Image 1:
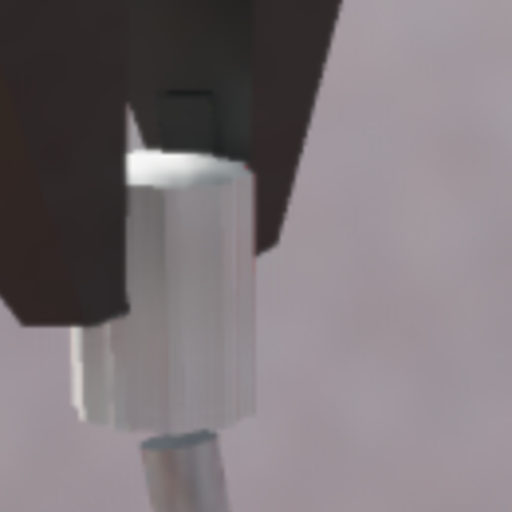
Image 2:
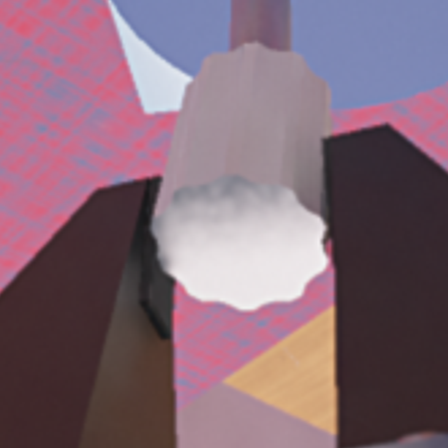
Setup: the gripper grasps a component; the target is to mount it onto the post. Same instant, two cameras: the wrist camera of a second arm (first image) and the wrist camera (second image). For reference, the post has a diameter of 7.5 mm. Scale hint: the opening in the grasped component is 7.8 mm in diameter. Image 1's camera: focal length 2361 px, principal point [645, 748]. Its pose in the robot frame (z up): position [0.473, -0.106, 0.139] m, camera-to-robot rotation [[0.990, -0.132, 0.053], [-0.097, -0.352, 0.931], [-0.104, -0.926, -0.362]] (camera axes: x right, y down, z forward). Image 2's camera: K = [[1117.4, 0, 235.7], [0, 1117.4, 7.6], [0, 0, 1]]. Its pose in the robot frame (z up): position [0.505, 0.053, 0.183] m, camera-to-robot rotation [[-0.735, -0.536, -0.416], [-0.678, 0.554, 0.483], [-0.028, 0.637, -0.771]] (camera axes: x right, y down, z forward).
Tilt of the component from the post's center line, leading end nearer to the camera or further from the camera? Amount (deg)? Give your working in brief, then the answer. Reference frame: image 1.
If it were straight, the component would be seen about 78° from end-on
It's seen about 74° from end-on
Its rear end leans 78 - 74 = 4° nearer to the camera, so its leading end points further from the camera
Final answer: 4° further

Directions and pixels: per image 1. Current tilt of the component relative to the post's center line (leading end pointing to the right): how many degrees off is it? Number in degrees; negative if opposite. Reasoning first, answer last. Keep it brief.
Leading end at [165, 408]
20 mm back along its center line: [159, 196]
If it were straight, that would be at [127, 195]
The difference has a component of 31.8 px to the right
At about 11.05 px/mm, that's 31.8 / 11.05 = 2.9 mm
Its rear end leans asin(2.9 / 20) = 8° that way, so its leading end points to the left
Final answer: -8
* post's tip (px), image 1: [178, 439]
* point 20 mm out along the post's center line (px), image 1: [140, 228]
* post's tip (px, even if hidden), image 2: [259, 80]
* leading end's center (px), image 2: [258, 106]
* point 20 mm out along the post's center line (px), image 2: [257, 217]
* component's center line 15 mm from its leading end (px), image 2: [246, 193]
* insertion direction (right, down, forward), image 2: [0.03, -0.64, 0.77]
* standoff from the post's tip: 2.9 mm
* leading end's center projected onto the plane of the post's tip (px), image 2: [258, 88]
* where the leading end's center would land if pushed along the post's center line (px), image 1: [171, 438]

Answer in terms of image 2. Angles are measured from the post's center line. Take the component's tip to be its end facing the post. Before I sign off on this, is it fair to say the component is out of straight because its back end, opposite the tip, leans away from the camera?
No

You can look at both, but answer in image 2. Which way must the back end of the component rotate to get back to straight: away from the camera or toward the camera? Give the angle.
Away from the camera, 9°
